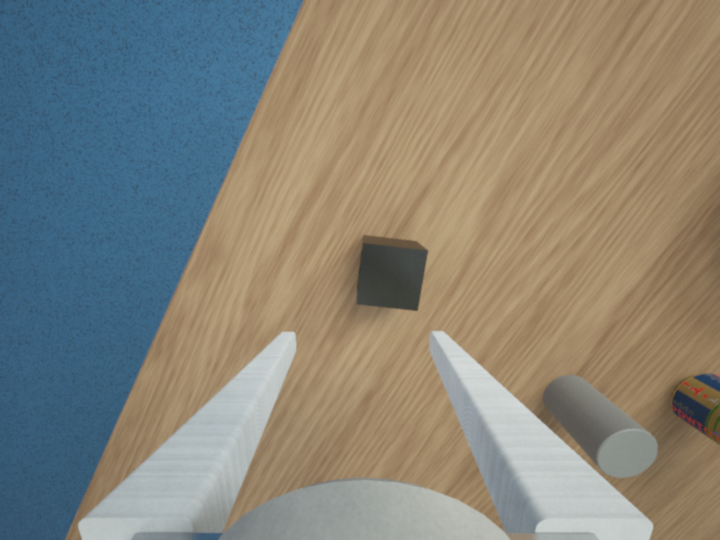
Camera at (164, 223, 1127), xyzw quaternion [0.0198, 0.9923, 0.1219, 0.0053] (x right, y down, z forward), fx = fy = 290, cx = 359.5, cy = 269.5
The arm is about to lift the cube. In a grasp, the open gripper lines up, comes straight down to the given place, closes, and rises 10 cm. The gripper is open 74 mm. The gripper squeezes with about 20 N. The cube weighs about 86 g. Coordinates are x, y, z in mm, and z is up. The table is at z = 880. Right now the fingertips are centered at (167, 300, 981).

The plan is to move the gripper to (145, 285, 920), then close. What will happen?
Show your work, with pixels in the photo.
Open fingertips: (341, 281) and (441, 281)
Their height above the table: 40 mm
Way in: clear.
The fingers overlap it by 5 mm from their tips.
Width at the pads: 46 mm
Once gripped, the pads press on it about 5° from head-on.
Weight: about 86 g
Center of mass: (388, 270), 4 mm horizontally from the middle of where it's gripped
The pads can hold that.
Answer: It's held firmly, and lifts cleanly.
